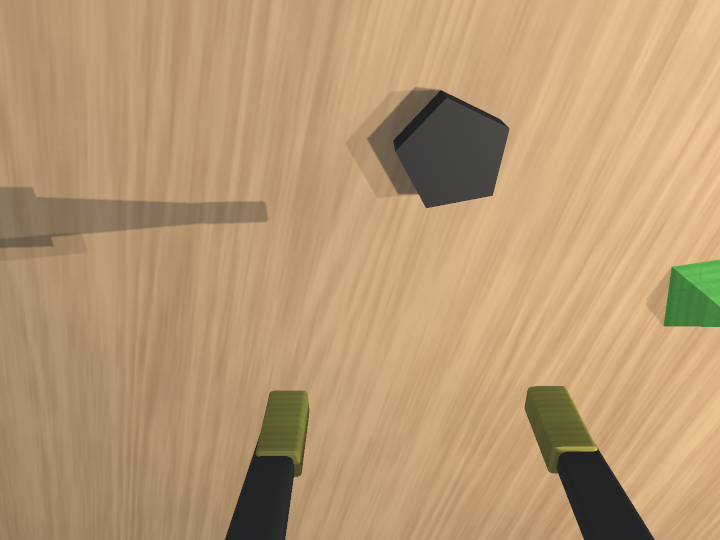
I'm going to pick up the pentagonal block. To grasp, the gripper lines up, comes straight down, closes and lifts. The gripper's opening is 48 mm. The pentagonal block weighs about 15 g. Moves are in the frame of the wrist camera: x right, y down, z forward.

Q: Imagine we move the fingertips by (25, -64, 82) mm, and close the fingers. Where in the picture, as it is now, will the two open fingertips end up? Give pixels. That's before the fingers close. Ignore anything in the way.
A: (395, 179) and (520, 176)

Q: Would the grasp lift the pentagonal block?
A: Yes

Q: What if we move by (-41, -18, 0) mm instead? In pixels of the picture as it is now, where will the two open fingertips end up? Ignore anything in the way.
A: (123, 318) and (338, 314)

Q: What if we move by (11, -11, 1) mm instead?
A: (357, 350) and (572, 346)

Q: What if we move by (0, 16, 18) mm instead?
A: (316, 444) and (502, 442)

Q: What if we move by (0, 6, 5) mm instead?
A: (310, 420) and (518, 416)

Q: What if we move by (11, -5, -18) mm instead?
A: (355, 398) and (614, 393)

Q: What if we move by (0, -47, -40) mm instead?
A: (280, 144) and (616, 136)

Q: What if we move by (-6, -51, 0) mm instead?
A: (282, 170) and (498, 165)
